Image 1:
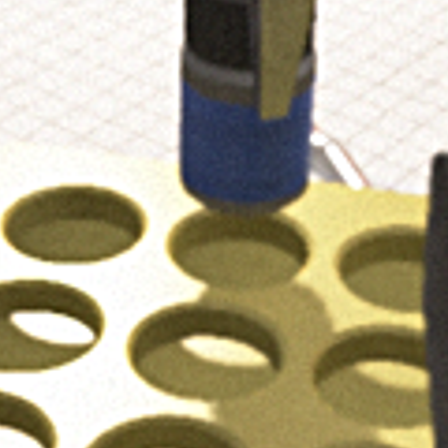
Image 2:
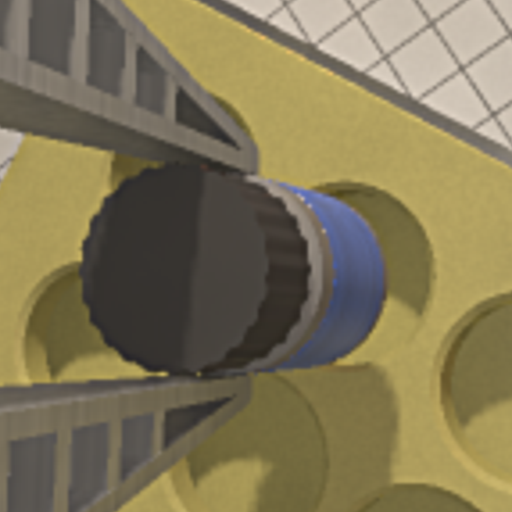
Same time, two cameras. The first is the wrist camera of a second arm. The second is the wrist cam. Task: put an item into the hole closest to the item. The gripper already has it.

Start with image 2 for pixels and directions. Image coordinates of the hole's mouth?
[341, 276]
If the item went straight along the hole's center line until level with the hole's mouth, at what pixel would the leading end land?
[340, 283]
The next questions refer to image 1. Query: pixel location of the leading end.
[243, 187]
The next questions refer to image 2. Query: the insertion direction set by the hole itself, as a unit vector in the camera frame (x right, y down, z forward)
[0.42, 0.08, 0.90]
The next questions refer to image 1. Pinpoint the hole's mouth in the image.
[239, 245]
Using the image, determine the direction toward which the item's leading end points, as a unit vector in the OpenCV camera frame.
[-0.05, 0.80, 0.60]
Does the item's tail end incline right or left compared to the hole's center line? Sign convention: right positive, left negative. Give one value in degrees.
0
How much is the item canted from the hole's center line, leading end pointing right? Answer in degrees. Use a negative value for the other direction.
0
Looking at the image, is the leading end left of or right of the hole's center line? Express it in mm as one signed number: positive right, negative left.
+0.3
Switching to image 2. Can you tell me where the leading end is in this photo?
[309, 280]
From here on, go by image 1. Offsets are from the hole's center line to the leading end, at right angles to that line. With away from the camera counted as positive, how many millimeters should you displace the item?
0.9 mm
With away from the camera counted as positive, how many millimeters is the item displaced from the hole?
-0.9 mm
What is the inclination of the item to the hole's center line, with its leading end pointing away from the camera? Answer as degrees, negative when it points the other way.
0
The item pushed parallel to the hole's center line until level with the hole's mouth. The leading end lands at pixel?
[241, 248]
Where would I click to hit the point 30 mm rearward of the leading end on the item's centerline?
[249, 33]
